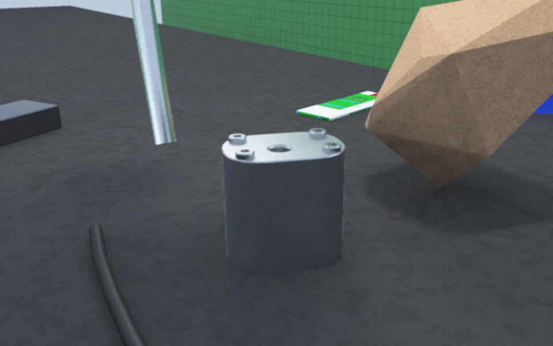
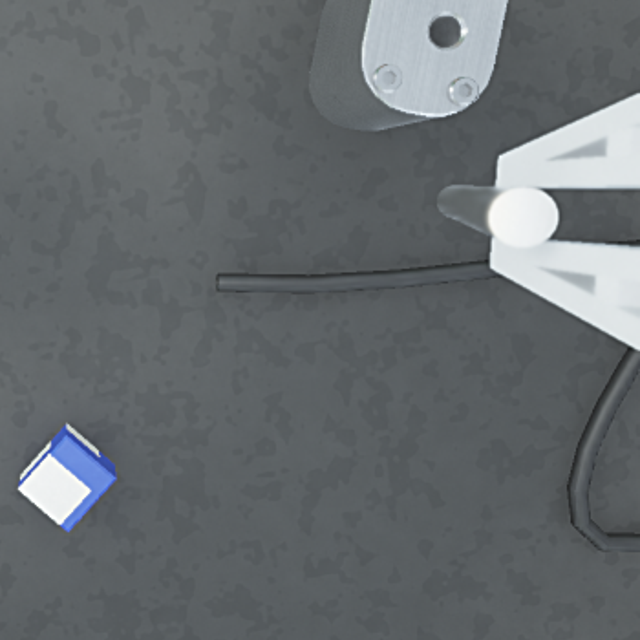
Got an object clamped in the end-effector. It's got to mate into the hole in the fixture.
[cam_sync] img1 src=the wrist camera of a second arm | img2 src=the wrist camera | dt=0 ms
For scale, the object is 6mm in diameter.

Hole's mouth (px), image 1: (279, 148)
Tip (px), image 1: (165, 143)
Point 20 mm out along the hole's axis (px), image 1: (279, 79)
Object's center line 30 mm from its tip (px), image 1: (146, 30)
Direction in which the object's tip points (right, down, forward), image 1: [0.15, 0.99, 0.04]
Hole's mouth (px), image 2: (447, 30)
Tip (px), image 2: (454, 201)
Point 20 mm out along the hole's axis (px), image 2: (502, 5)
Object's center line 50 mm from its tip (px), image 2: (490, 209)
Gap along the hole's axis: 5.5 mm
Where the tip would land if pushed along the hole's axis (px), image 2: (440, 201)
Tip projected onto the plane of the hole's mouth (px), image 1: (166, 163)

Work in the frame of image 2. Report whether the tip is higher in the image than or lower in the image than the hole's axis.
Lower

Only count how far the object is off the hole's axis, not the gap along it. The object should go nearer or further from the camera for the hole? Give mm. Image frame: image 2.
Further, 7.1 mm.

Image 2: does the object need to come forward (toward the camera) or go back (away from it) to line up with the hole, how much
back, 7.1 mm

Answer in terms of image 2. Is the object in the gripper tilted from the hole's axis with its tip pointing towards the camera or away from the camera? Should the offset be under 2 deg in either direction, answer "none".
Away

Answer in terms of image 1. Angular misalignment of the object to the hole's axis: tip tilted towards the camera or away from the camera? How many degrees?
Towards, 19.2 deg

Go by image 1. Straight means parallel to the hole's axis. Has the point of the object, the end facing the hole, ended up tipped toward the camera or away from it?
Toward the camera
